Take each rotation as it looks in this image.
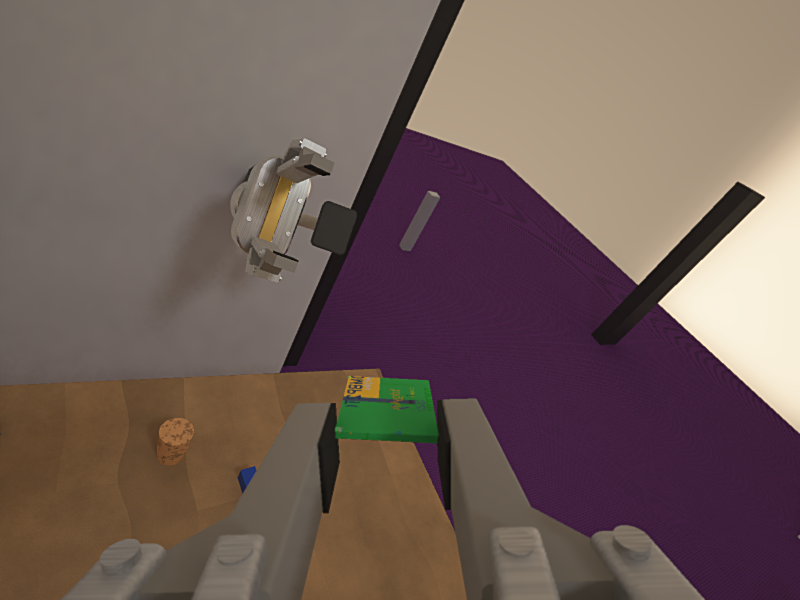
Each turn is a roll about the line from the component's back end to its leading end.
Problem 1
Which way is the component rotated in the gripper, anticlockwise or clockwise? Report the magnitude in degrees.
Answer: 5° clockwise

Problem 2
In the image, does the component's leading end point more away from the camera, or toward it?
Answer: Away
